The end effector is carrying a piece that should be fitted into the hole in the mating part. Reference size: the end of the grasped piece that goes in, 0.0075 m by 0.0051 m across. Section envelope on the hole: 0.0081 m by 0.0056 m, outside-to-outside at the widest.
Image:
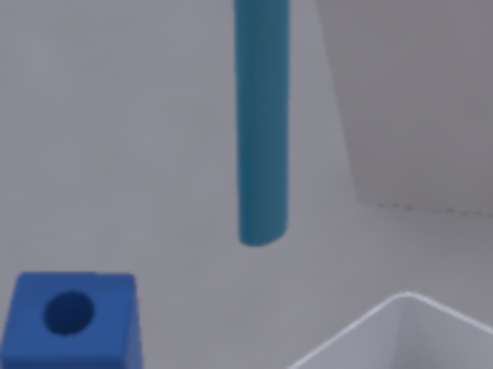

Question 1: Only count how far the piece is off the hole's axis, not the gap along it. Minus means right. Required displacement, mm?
22 mm
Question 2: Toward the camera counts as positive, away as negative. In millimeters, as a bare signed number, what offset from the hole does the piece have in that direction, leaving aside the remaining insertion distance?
-12
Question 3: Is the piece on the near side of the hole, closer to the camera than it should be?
No
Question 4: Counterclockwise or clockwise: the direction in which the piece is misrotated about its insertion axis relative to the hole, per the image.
clockwise
